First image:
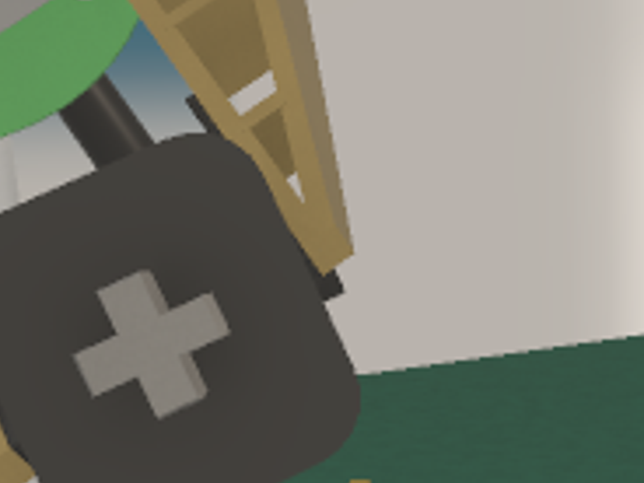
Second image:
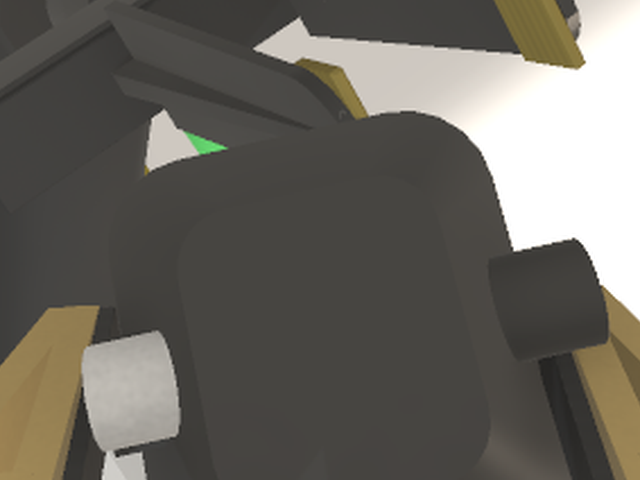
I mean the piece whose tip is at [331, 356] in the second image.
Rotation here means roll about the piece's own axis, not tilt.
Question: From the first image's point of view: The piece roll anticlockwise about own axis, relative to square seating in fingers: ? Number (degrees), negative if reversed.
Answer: -10

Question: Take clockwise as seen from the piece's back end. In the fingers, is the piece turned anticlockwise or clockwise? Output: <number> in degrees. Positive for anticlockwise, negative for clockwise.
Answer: 10

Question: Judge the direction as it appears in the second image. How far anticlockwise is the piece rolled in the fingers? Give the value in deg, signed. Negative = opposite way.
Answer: 10

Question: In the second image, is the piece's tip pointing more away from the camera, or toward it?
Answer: Away

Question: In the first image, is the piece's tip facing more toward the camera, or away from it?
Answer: Toward

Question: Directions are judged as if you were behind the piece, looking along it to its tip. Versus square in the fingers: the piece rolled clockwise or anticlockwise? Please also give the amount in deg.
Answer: Anticlockwise, 10 degrees
